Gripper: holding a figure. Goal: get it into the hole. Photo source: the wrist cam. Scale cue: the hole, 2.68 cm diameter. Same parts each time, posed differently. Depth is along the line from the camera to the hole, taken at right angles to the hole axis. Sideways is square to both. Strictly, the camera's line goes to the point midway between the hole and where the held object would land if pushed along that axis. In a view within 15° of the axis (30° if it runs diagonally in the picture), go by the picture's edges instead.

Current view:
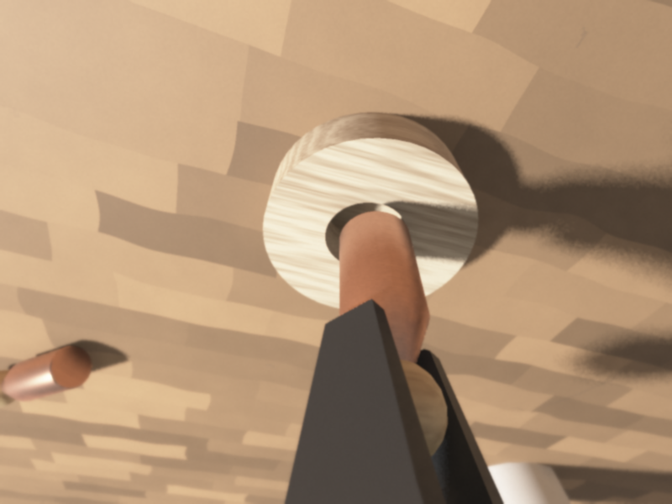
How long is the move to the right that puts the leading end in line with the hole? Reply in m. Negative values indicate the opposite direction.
-0.003

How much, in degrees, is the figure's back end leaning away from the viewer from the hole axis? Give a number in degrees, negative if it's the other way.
0

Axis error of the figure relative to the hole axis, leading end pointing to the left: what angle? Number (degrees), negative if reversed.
0

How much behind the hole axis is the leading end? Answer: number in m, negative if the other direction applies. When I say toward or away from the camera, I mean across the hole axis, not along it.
-0.004

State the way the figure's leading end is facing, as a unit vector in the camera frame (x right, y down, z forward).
[0.01, -0.64, 0.77]

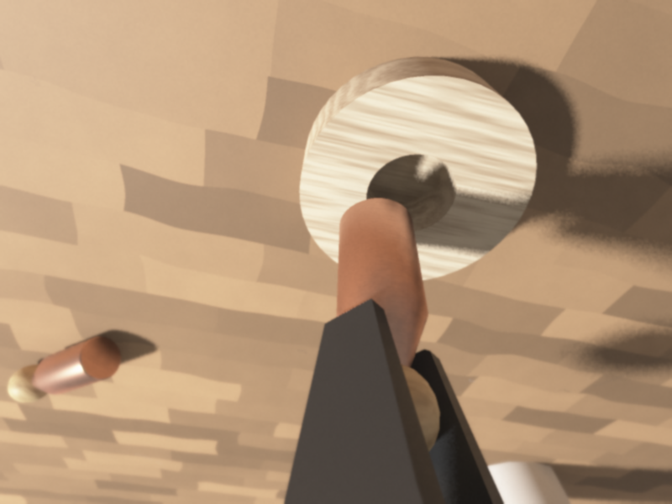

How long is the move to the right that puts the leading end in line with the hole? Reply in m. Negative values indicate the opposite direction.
+0.012

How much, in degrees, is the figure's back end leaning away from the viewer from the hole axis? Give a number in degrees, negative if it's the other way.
+7

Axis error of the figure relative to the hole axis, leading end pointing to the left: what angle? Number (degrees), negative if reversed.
-3

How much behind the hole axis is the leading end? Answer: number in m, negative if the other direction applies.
+0.003

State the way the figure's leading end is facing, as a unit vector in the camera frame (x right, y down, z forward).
[0.03, -0.73, 0.68]

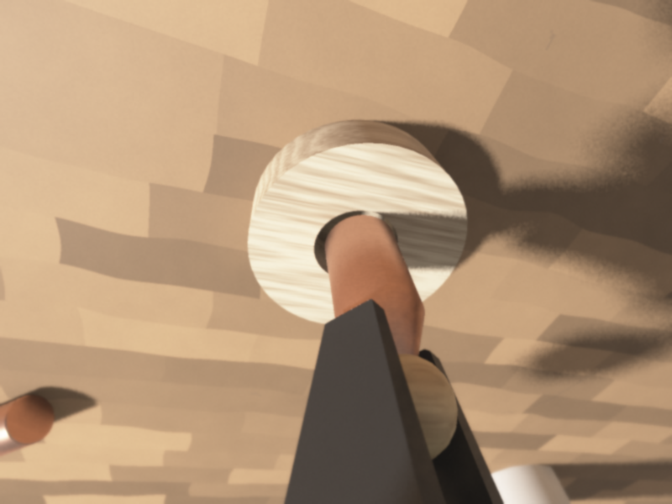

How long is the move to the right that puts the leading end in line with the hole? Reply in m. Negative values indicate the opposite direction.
-0.001

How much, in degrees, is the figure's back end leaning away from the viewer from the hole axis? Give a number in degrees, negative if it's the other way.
0

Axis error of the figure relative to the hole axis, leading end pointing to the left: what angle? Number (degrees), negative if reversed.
0

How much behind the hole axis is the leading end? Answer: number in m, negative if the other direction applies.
-0.002

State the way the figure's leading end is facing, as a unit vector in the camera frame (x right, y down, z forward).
[-0.11, -0.59, 0.80]

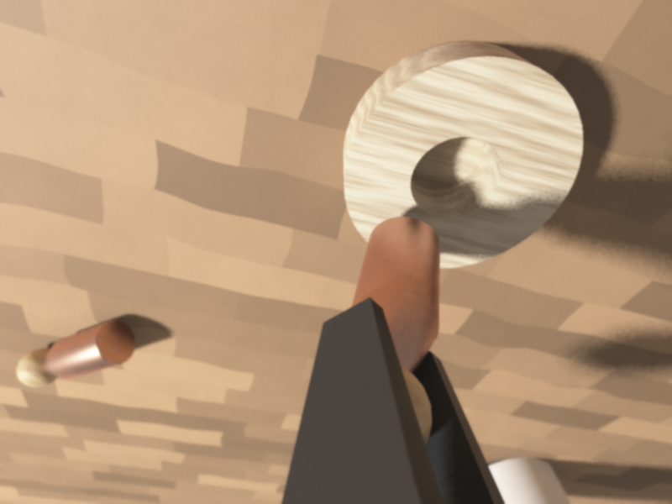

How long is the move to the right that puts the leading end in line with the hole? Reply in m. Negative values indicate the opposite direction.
+0.020

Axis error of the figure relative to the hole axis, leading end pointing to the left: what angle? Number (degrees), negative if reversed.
-11

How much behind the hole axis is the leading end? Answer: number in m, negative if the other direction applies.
+0.009

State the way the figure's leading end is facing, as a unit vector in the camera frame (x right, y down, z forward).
[0.22, -0.62, 0.75]

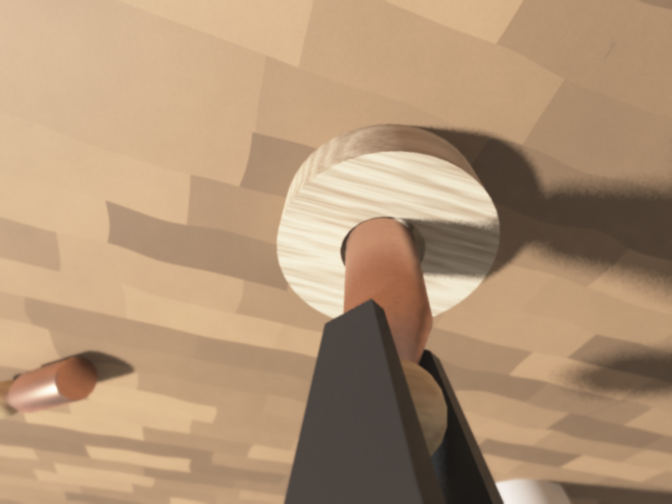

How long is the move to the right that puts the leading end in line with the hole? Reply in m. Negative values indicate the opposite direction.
0.000

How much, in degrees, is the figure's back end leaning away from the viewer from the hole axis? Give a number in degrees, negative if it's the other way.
-2

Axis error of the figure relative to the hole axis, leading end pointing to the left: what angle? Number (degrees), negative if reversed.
-1

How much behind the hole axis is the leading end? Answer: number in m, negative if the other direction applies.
-0.003

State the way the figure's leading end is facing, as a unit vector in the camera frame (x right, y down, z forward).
[0.05, -0.60, 0.80]

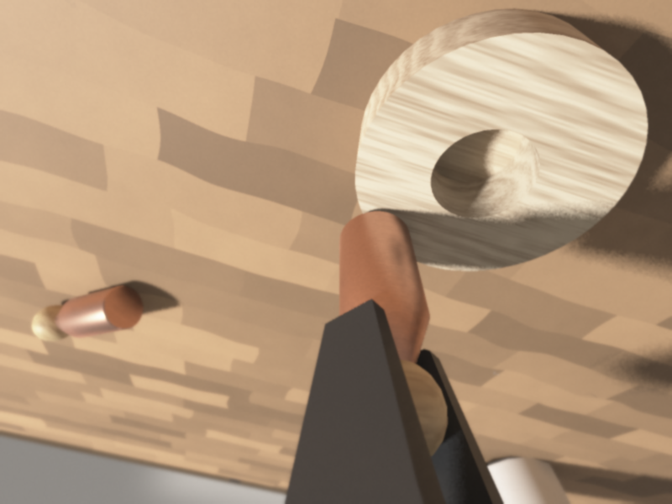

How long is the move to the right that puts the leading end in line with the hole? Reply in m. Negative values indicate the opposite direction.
+0.031

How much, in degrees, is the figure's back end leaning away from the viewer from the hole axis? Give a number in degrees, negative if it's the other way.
-4

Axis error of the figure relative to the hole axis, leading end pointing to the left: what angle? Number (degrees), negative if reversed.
+7

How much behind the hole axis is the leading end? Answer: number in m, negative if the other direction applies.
+0.016

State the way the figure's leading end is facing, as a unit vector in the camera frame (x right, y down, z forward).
[0.01, -0.64, 0.77]
